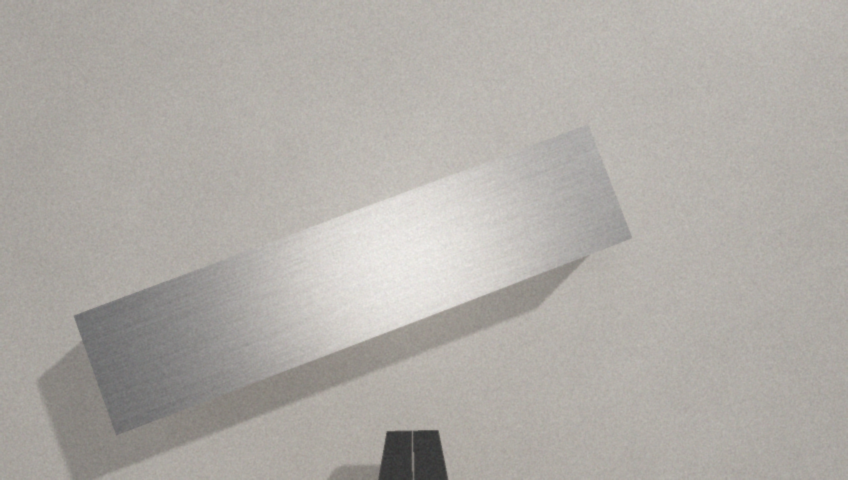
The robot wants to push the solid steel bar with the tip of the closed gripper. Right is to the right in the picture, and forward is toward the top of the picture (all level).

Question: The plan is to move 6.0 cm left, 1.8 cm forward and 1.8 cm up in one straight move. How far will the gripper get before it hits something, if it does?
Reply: All the way

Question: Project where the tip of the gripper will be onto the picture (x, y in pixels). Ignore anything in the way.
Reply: [163, 390]

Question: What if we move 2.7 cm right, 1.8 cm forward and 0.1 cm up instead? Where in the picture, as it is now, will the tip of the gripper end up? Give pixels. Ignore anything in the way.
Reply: [510, 370]

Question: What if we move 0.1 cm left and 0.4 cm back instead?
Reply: [409, 452]
